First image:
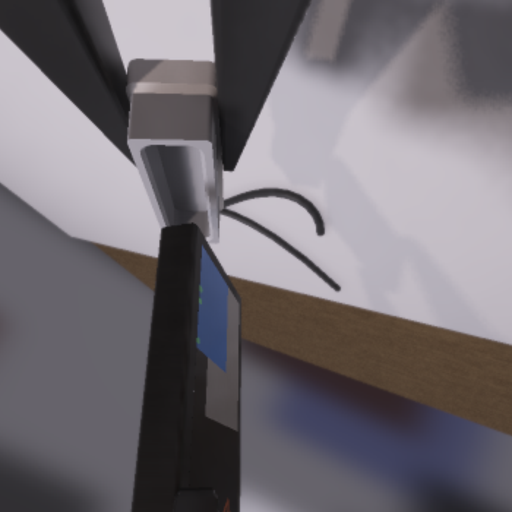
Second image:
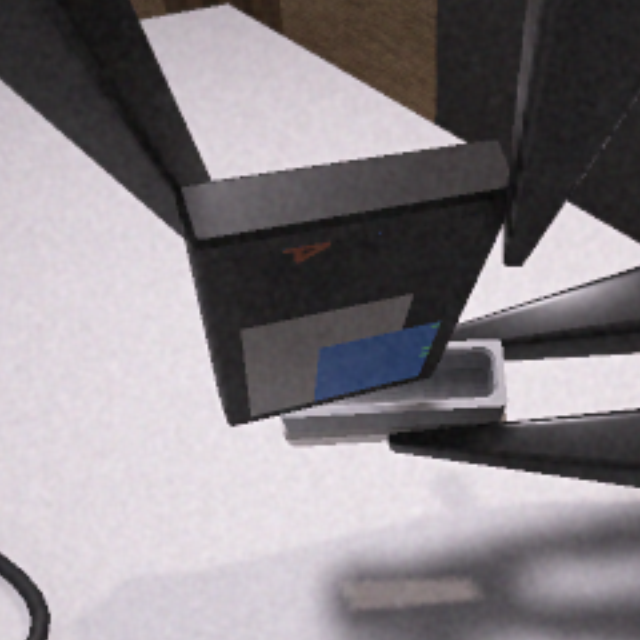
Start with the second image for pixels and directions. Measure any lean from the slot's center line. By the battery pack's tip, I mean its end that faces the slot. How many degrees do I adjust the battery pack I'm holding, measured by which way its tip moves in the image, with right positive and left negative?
9°

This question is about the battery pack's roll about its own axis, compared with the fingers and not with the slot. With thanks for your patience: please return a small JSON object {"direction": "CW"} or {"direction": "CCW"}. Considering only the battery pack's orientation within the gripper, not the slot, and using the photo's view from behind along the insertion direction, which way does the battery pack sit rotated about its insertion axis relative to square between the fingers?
{"direction": "CCW"}

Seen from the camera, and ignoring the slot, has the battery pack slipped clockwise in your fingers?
No

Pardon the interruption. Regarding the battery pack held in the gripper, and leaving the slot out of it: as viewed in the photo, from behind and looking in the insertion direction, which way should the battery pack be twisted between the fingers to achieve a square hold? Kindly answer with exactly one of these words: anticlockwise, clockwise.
clockwise

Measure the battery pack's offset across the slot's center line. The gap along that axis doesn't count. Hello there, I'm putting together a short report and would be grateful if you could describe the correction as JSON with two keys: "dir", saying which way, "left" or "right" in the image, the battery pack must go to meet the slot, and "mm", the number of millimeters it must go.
{"dir": "right", "mm": 17}

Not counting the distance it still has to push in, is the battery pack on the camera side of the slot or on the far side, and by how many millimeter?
On the camera side, 5 mm.

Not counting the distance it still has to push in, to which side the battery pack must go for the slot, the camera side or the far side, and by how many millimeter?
To the far side, 5 mm.

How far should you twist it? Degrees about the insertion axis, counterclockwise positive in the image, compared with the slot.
-15

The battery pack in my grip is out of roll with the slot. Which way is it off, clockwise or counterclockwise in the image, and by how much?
Counterclockwise, by 15°.
